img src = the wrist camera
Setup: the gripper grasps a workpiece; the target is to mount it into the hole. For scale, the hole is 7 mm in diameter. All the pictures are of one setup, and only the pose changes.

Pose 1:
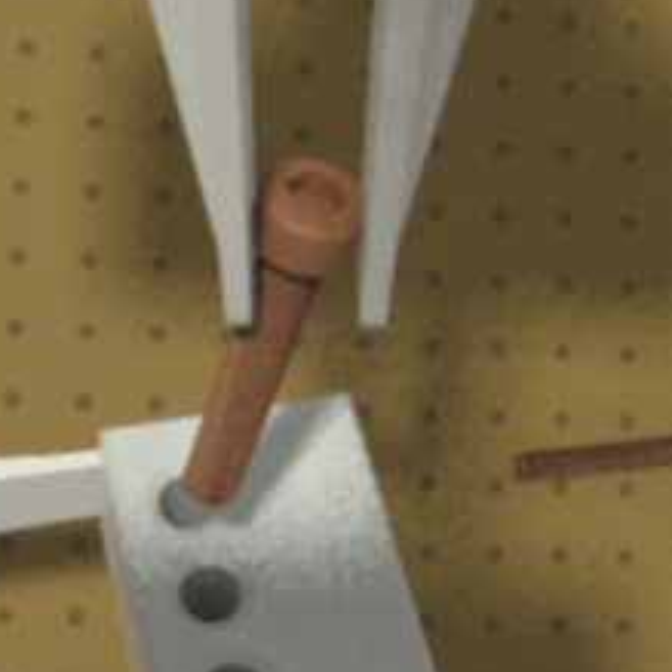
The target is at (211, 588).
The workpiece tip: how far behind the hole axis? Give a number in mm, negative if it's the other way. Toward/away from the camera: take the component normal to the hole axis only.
2
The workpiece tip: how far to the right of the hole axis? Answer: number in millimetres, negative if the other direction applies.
-1
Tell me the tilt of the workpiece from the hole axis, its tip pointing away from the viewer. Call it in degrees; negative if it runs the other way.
-7
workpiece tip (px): (209, 485)
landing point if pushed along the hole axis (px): (200, 571)
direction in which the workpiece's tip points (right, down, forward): [-0.25, 0.62, 0.74]

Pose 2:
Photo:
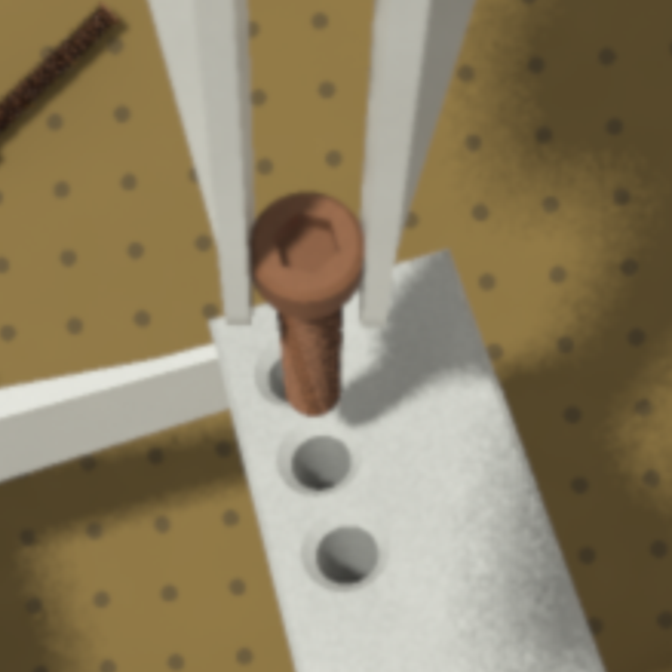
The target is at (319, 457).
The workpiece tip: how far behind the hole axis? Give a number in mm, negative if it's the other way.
-1
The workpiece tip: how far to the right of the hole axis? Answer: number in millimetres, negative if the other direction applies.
2
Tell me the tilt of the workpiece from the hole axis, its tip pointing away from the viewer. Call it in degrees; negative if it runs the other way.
15
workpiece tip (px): (313, 391)
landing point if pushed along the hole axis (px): (335, 456)
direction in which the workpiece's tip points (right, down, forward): [0.03, 0.29, 0.96]

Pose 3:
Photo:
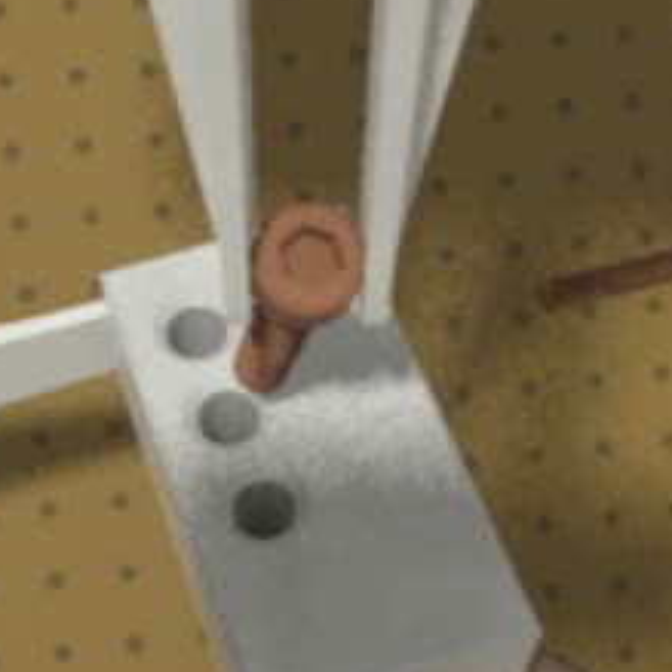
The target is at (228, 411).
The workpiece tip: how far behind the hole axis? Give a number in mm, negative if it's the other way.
0
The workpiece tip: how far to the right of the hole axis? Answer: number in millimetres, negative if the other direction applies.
4
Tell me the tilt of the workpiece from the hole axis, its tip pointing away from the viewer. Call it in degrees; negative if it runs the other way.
19
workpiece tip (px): (260, 367)
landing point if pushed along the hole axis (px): (261, 408)
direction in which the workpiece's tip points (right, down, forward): [-0.12, 0.20, 0.97]

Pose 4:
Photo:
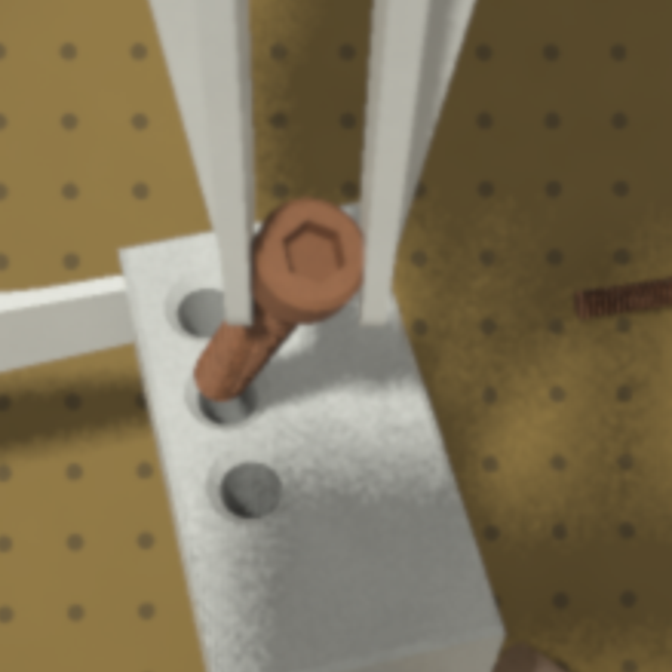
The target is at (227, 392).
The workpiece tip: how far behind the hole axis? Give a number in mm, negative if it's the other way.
-5
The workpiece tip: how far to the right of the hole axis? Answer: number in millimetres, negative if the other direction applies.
-1
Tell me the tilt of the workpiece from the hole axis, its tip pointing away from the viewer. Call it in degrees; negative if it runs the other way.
17
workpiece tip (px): (220, 375)
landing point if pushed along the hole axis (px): (225, 432)
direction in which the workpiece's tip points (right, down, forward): [-0.23, 0.23, 0.95]

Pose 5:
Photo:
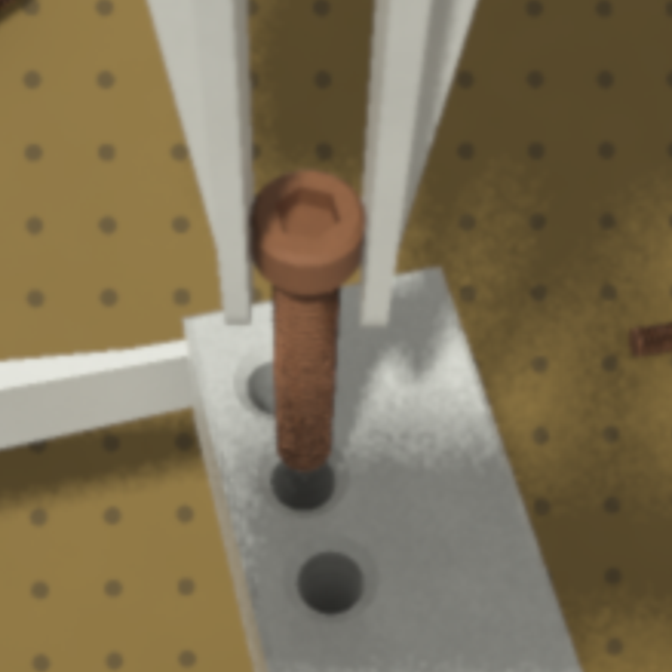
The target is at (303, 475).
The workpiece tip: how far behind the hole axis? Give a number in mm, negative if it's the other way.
0
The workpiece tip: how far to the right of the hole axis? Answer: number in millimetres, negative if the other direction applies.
0
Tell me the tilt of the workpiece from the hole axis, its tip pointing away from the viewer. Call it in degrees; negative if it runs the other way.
0
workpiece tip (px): (303, 446)
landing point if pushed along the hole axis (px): (303, 475)
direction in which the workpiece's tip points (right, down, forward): [0.00, 0.49, 0.87]

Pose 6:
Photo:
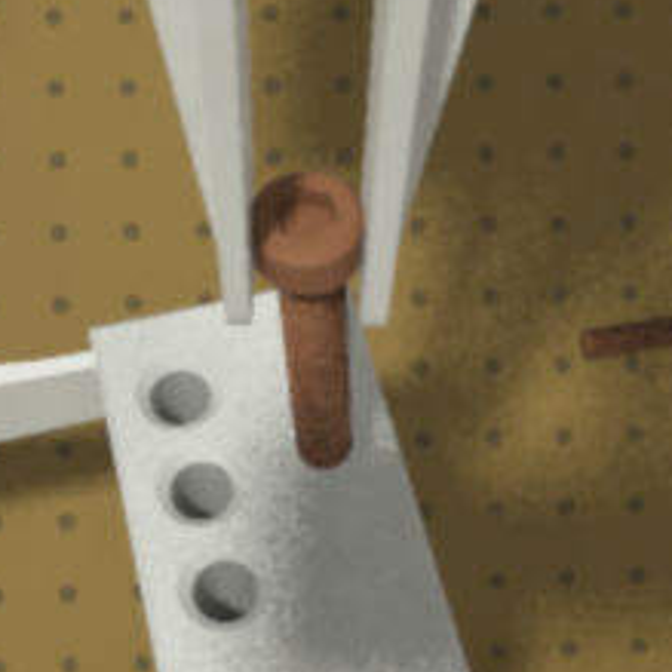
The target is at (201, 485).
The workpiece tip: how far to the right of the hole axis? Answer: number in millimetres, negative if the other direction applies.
13
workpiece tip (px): (324, 445)
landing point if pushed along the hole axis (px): (324, 481)
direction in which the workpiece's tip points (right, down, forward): [0.06, 0.49, 0.87]

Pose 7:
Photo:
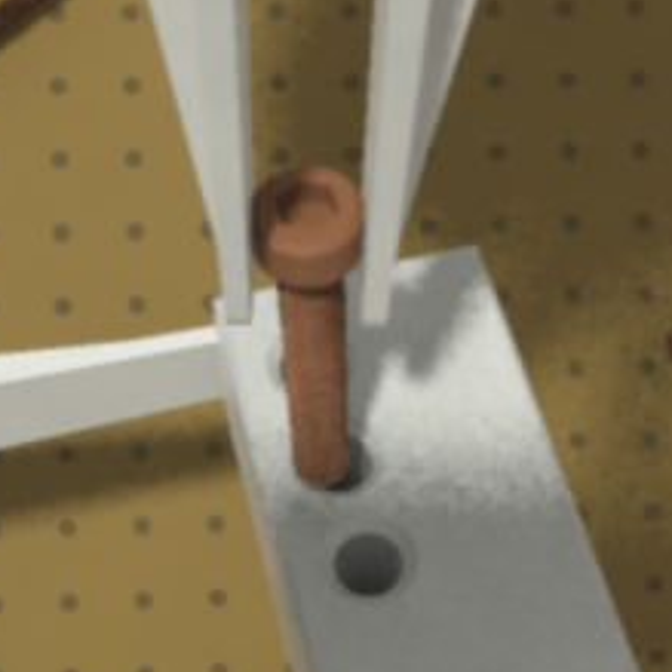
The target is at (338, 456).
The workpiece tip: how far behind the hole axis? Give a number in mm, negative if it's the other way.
-2
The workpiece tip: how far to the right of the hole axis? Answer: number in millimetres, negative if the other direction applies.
-2
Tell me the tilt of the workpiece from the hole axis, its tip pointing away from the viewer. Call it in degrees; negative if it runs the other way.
-2
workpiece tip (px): (321, 461)
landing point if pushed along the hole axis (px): (321, 469)
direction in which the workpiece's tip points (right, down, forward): [0.05, 0.54, 0.84]

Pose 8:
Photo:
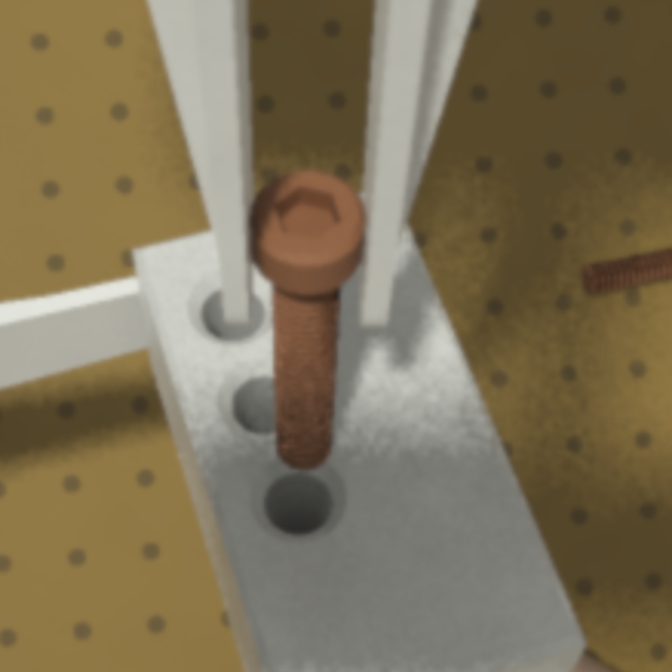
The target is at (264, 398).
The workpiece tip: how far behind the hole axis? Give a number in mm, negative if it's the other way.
-6
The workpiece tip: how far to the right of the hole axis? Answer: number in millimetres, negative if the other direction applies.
4
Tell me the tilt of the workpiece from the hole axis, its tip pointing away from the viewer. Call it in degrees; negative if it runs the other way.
0
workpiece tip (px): (303, 446)
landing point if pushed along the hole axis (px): (303, 447)
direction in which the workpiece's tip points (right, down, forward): [0.00, 0.49, 0.87]
